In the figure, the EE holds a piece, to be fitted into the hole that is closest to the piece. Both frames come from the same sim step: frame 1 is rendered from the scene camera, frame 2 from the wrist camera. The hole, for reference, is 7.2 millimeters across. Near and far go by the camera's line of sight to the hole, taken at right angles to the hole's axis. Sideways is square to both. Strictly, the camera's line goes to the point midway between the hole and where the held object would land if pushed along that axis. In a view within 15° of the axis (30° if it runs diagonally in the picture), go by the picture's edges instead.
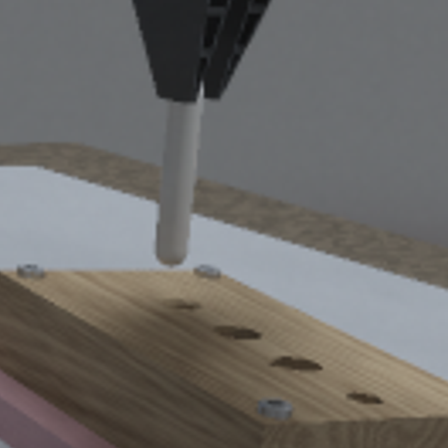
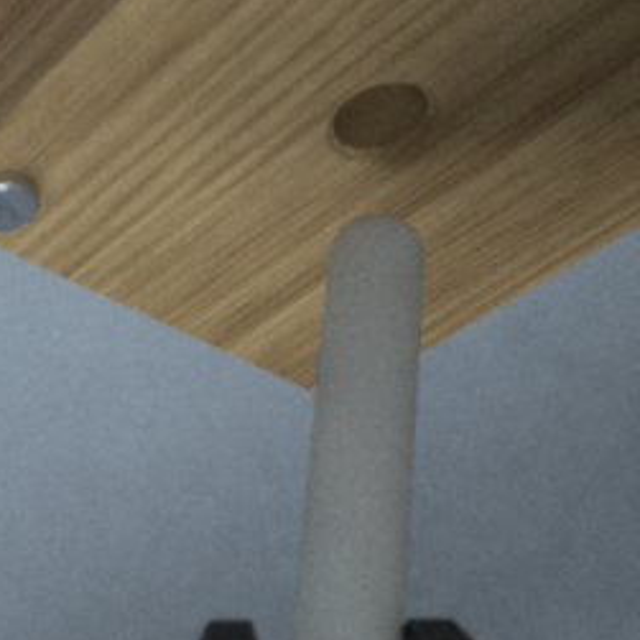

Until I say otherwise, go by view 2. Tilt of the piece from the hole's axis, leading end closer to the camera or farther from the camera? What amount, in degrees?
0 deg
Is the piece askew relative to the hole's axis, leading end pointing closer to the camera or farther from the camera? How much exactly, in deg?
0 deg
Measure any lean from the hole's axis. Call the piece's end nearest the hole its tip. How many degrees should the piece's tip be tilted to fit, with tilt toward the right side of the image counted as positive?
-17°
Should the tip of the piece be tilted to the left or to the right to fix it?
The tip should be tilted to the left.
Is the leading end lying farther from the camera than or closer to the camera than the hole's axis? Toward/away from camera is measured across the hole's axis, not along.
farther
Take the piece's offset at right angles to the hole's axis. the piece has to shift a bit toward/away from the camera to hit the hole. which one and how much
toward, 3.2 mm
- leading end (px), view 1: [169, 266]
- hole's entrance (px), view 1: [181, 304]
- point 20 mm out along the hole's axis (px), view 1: [194, 207]
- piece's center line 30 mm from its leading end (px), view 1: [183, 120]
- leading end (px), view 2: [379, 222]
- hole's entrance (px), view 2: [382, 123]
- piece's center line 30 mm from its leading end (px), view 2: [350, 581]
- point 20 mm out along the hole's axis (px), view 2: [454, 322]
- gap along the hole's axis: 6.9 mm
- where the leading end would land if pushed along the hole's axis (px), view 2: [358, 160]
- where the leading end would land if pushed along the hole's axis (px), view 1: [165, 299]
